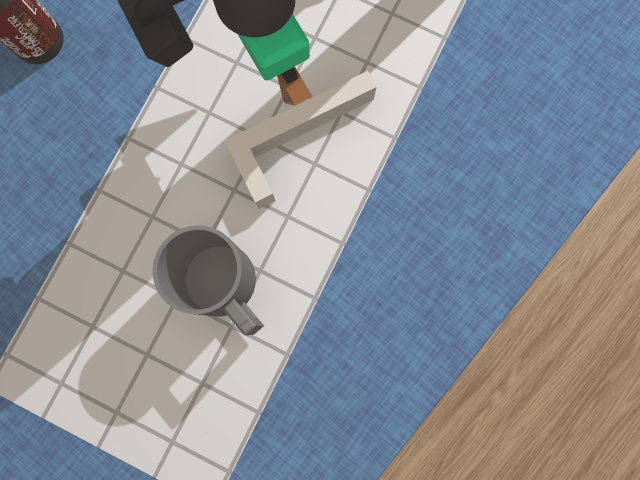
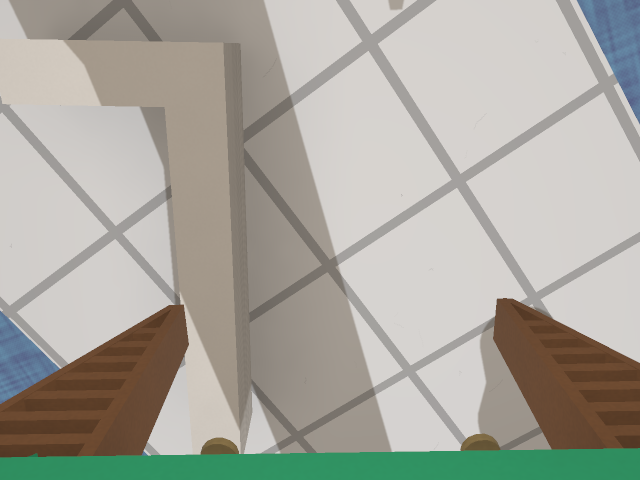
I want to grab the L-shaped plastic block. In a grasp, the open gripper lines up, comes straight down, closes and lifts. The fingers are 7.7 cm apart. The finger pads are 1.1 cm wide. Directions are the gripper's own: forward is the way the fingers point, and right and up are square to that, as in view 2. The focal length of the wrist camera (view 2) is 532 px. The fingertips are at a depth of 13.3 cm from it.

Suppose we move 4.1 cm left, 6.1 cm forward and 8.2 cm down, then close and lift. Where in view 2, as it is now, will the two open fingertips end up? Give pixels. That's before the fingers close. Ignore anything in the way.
(146, 429) and (333, 426)

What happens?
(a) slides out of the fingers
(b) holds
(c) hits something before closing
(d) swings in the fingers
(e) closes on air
b
